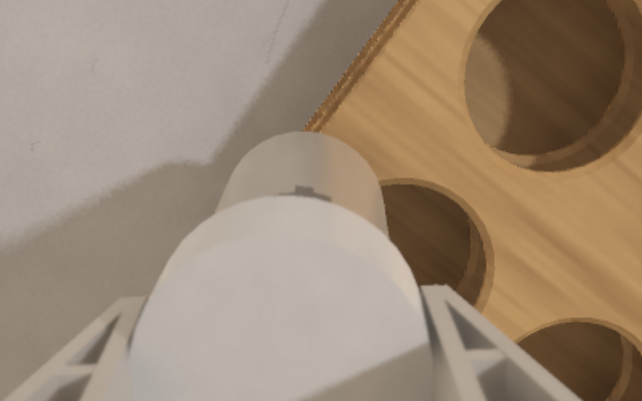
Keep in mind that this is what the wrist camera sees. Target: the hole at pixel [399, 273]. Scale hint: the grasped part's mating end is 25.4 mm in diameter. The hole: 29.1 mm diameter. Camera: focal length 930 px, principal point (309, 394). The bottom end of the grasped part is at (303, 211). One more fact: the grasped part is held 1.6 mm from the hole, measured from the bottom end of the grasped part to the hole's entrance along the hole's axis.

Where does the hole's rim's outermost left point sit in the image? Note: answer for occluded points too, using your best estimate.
(312, 289)

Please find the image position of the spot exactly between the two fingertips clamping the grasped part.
(286, 336)

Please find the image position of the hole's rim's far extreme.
(411, 354)

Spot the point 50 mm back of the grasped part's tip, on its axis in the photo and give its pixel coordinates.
(287, 336)

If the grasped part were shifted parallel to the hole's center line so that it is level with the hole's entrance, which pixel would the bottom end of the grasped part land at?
(303, 209)

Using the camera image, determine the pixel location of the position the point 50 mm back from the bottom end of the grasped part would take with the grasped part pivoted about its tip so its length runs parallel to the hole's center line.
(302, 316)

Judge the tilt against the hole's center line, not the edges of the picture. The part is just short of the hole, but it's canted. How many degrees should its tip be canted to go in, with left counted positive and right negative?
+2.4°

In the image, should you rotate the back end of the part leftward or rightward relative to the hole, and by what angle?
Rightward, 2.4°

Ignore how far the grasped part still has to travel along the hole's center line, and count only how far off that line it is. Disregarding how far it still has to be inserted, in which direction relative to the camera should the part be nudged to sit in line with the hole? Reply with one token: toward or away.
away

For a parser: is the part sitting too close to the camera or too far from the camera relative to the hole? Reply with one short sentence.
It is too close to the camera.

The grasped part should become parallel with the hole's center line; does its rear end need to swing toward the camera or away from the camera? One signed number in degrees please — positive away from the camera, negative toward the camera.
-2.3

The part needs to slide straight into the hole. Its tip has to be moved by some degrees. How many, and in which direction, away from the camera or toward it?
2.3 degrees, away from the camera.
